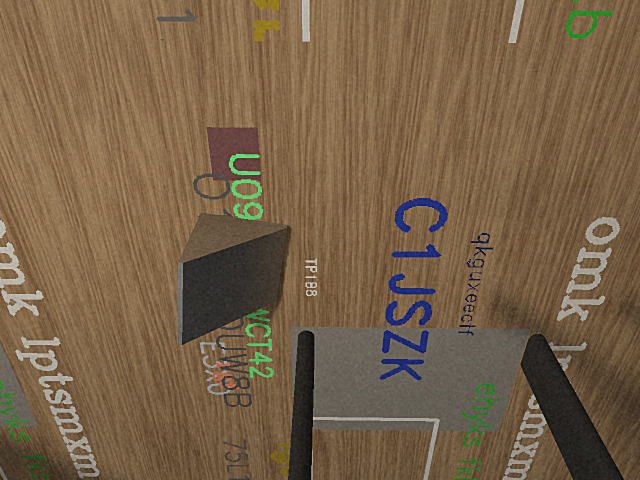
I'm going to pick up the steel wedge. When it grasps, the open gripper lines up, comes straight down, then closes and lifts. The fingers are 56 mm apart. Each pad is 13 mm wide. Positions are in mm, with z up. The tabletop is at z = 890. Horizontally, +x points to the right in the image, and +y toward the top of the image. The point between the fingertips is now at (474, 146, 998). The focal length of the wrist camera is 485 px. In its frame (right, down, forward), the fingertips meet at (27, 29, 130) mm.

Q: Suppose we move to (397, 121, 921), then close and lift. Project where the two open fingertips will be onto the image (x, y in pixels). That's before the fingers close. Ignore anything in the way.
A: (141, 261) and (269, 263)

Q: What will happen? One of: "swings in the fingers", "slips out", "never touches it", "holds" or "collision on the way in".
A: swings in the fingers
